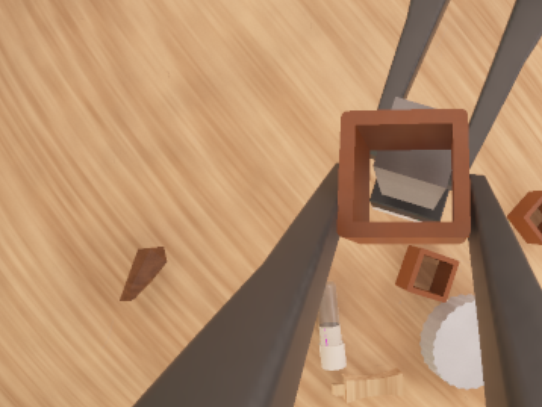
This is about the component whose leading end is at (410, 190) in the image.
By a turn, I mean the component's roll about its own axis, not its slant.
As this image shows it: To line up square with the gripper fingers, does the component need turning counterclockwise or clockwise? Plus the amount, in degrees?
5 degrees clockwise
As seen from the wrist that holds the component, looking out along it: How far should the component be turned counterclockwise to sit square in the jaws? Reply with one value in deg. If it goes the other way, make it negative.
-5
